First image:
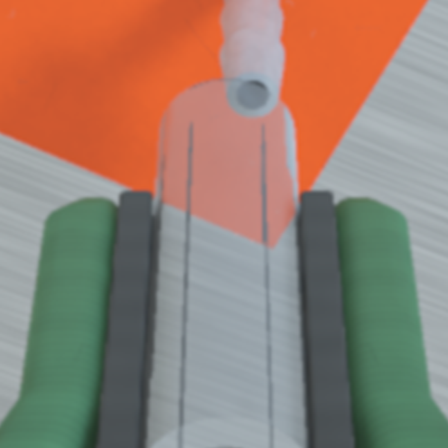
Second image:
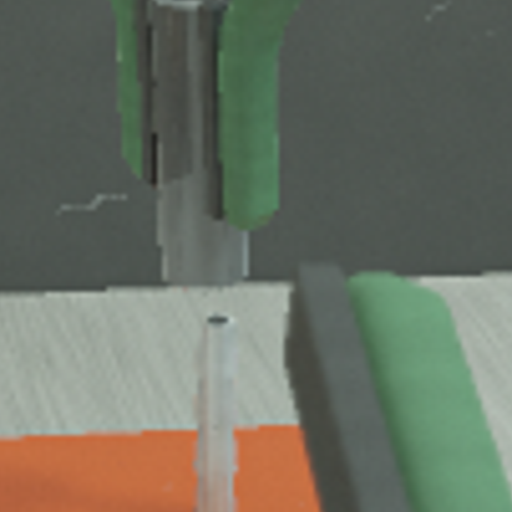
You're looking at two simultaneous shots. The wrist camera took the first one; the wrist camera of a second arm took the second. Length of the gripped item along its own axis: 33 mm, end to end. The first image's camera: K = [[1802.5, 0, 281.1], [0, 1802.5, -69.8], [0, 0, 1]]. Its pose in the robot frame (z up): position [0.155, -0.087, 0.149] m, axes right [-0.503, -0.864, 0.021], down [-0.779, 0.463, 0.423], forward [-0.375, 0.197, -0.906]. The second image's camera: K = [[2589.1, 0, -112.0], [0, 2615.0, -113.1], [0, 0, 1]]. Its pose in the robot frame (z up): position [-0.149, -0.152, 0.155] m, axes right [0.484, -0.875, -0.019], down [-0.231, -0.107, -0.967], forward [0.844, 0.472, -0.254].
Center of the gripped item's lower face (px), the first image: (226, 132)
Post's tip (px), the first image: (252, 95)
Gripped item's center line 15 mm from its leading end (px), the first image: (226, 271)
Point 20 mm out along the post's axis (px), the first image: (254, 258)
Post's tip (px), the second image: (217, 320)
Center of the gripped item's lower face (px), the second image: (205, 275)
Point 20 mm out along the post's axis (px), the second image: (219, 147)
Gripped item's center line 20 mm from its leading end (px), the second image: (198, 104)
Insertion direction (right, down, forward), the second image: [0.02, 0.97, 0.25]
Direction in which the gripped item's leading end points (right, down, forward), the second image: [0.07, 0.95, 0.29]
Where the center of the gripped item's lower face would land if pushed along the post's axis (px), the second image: (205, 315)
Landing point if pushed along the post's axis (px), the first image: (227, 98)

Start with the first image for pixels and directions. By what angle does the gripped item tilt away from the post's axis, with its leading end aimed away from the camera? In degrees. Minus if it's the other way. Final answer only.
-4

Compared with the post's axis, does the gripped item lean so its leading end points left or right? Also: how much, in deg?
0°

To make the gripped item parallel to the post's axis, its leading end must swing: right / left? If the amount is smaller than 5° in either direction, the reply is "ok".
ok

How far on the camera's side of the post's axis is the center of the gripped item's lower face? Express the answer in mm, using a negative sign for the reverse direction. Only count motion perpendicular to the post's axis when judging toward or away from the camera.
-0.3
